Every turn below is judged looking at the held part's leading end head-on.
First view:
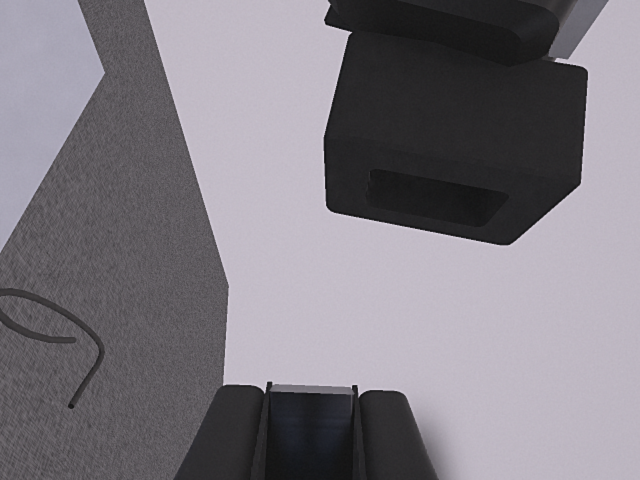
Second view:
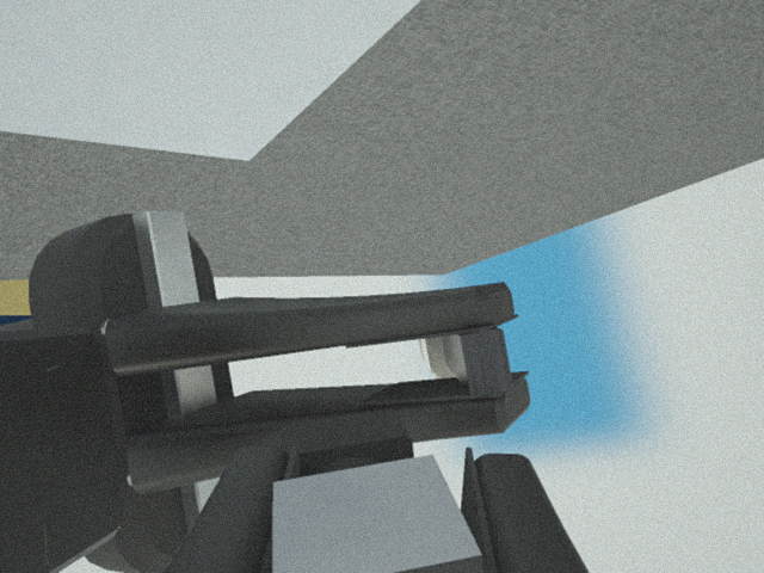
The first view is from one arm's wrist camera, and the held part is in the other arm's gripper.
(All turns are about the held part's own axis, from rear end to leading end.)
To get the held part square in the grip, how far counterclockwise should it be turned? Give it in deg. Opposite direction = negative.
7.7
